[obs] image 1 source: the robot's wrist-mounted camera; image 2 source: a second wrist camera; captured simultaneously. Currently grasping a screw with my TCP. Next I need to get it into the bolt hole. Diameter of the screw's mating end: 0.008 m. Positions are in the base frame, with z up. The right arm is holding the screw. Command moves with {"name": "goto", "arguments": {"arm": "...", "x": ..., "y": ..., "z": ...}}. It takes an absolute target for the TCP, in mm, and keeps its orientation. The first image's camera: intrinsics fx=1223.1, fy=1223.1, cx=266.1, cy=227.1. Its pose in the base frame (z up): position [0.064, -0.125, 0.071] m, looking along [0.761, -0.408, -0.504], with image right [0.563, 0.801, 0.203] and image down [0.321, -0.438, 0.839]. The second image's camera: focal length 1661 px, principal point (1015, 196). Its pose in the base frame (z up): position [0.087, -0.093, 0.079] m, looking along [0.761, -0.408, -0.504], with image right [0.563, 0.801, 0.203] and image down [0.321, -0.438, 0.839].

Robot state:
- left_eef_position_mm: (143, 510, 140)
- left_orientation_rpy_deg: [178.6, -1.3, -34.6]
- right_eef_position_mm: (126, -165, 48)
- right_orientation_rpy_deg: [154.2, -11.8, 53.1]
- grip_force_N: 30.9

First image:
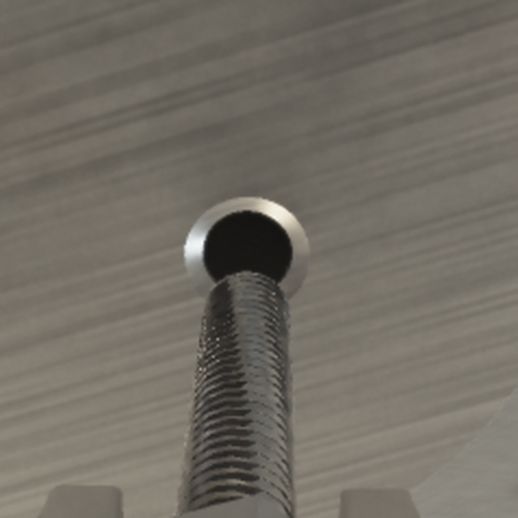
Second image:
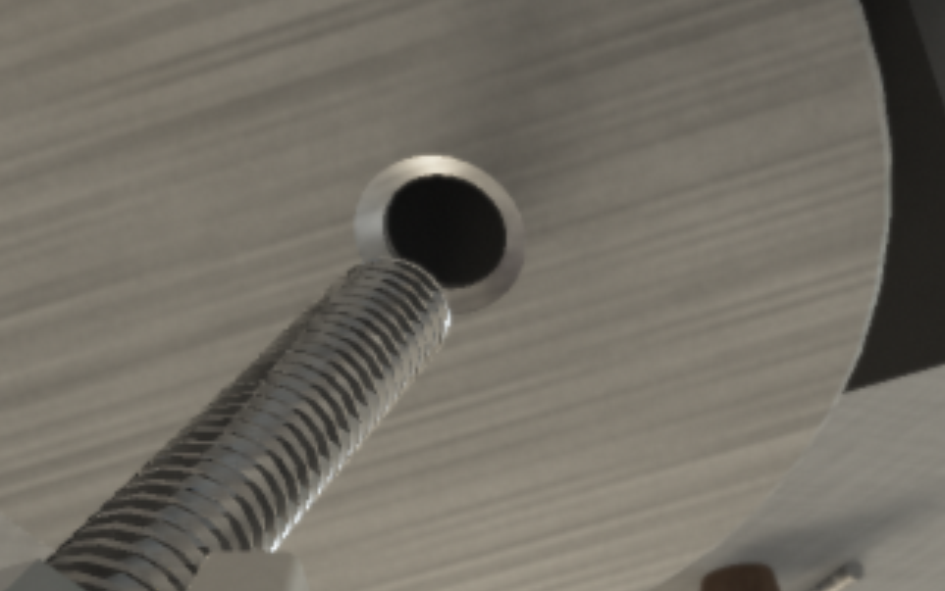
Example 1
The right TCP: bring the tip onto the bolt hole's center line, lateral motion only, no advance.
{"name": "goto", "arguments": {"arm": "right", "x": 125, "y": -164, "z": 47}}
